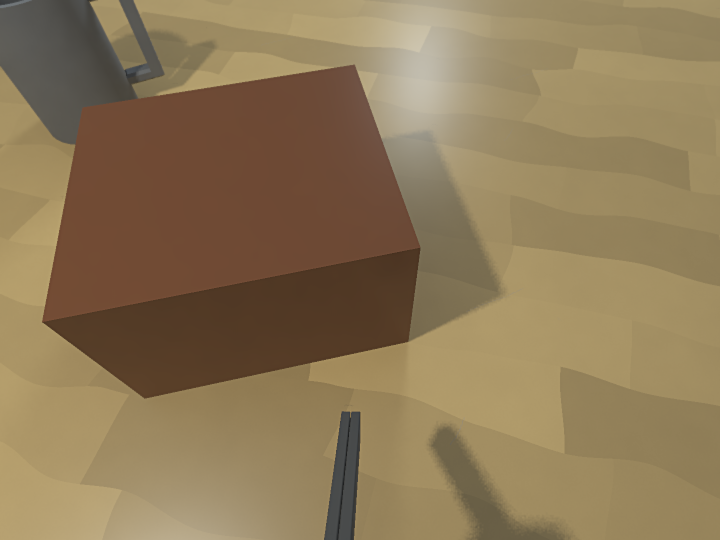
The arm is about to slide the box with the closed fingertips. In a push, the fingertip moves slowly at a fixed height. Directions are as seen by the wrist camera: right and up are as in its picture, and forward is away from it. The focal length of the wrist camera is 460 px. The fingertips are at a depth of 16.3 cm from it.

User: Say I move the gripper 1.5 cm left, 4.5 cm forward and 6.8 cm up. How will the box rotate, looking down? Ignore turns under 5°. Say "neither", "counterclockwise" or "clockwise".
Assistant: counterclockwise

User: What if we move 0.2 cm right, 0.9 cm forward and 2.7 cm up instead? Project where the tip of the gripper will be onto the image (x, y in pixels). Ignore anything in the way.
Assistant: (356, 345)

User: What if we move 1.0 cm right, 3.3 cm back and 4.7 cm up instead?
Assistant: (383, 297)
